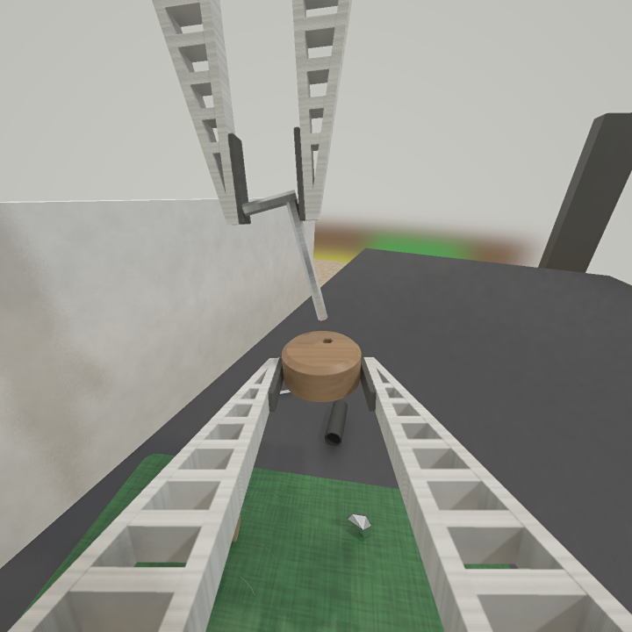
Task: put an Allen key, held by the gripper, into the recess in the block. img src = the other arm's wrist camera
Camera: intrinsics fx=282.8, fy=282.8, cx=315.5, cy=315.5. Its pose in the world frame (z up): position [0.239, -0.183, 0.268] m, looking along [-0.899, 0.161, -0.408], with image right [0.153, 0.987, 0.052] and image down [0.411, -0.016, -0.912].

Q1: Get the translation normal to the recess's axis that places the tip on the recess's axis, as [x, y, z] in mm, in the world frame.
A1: [3.9, 1.2, 0.1]
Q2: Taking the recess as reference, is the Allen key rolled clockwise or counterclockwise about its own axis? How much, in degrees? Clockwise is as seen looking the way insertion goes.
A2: Hard to tell from this view: probably between 3° counterclockwise and 50° counterclockwise. I'd look again from closer, or from another side.
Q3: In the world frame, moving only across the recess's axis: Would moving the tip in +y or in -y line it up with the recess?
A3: +y
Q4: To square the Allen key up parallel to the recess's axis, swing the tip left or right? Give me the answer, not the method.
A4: Left
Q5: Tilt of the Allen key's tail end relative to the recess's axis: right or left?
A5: Left
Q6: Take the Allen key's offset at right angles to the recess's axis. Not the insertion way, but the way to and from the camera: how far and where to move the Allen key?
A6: 3.7 mm closer to the camera
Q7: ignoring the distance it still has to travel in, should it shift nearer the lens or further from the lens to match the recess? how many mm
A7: nearer the lens, 3.7 mm
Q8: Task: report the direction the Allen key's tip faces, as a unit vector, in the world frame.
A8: [0.05, 0.29, -0.96]
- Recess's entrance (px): (327, 340)
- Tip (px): (323, 318)
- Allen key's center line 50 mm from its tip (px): (293, 207)
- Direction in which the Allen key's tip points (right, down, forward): [0.25, 0.88, 0.40]
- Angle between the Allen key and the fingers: 13°
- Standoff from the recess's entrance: 9.5 mm
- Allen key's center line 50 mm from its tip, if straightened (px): (321, 203)
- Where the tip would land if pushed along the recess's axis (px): (323, 336)
